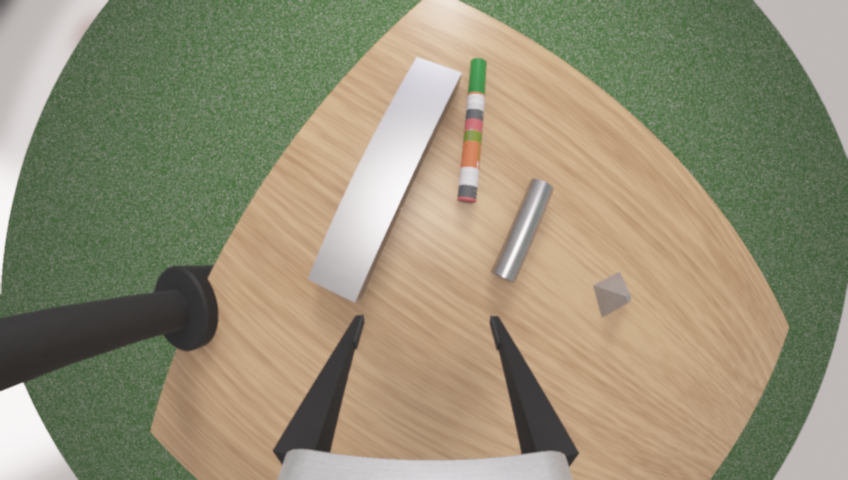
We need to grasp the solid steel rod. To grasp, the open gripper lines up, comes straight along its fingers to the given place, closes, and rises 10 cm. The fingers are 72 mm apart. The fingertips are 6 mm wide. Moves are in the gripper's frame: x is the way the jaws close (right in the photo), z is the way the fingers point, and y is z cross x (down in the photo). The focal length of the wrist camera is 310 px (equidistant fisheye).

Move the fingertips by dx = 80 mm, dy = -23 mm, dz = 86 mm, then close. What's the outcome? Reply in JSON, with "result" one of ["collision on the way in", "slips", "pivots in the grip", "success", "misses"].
{"result": "slips"}

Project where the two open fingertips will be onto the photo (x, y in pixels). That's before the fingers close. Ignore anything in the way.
(483, 230) and (565, 231)

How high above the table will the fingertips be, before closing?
18 mm

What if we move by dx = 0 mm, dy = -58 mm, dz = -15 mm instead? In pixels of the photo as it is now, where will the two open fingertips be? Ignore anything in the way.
(347, 232) and (507, 233)

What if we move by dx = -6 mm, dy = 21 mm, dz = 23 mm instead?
(365, 323) and (472, 324)
